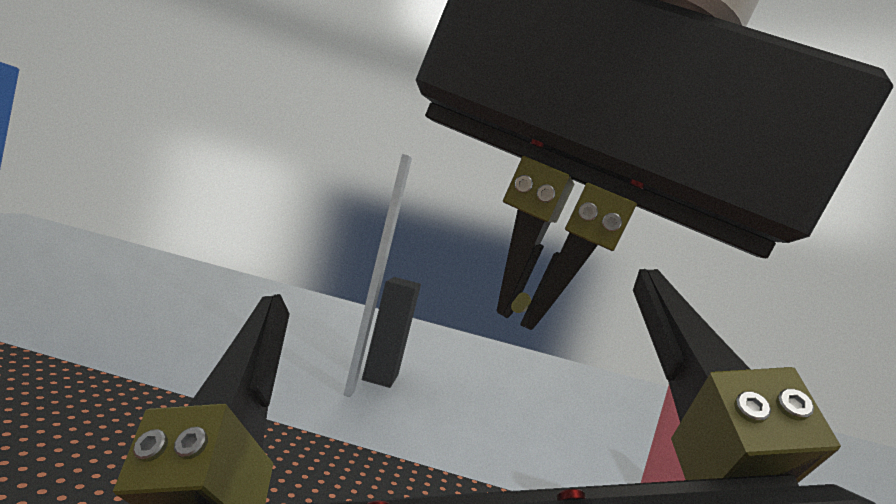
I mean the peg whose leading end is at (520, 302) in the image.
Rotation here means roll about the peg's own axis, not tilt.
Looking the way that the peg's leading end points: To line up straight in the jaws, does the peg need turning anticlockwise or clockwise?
clockwise
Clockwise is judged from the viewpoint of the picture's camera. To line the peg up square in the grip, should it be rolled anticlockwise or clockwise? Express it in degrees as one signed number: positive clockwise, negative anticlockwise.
-11
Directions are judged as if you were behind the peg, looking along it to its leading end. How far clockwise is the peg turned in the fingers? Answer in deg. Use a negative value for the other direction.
-11
